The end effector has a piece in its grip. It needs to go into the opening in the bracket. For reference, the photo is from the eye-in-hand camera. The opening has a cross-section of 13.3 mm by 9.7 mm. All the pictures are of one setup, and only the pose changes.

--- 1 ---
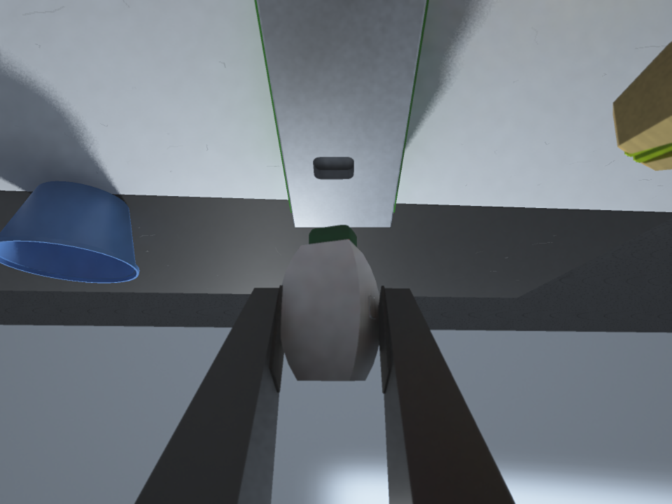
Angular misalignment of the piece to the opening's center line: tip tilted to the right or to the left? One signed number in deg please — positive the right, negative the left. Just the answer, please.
-1

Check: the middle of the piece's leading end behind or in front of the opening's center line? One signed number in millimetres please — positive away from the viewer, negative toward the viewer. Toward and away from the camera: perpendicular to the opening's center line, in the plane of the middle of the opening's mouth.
0

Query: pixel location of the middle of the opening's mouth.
(333, 168)

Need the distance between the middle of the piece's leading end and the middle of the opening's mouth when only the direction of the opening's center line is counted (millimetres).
26 mm

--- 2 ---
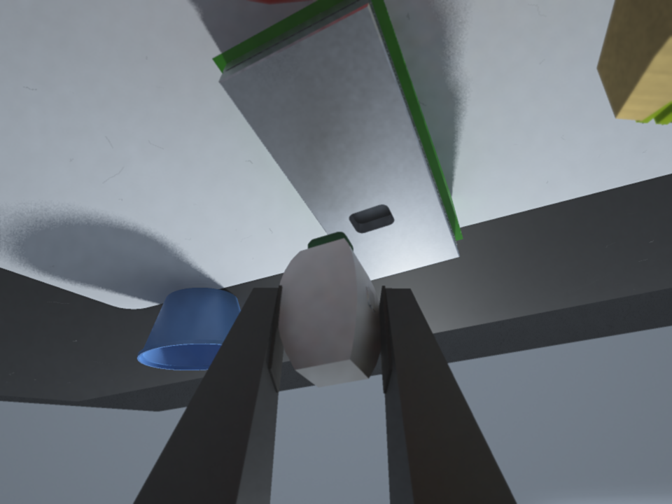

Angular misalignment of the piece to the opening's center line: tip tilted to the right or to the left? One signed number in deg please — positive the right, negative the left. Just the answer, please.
-2

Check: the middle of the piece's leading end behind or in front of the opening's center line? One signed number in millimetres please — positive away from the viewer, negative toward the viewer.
-1

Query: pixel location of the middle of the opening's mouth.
(371, 219)

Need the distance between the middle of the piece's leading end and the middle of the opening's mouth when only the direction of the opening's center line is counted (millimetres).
11 mm

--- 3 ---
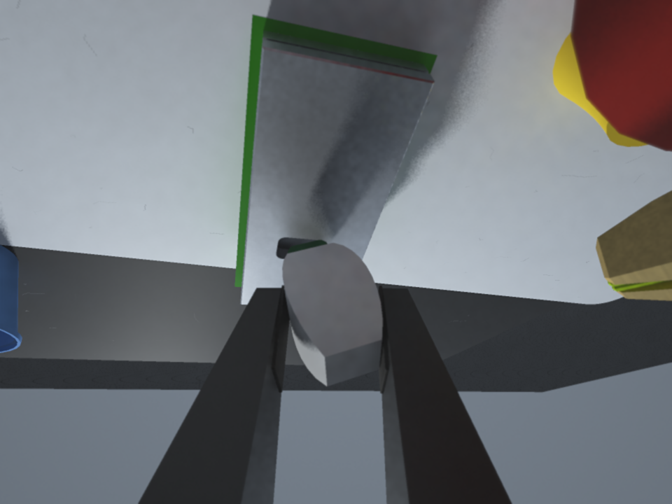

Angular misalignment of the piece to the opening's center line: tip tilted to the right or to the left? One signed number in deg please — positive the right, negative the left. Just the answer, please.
-13

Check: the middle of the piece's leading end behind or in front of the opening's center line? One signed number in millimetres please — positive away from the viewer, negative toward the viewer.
-1

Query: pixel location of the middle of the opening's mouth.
(298, 249)

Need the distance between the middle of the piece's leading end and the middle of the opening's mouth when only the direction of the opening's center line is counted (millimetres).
2 mm
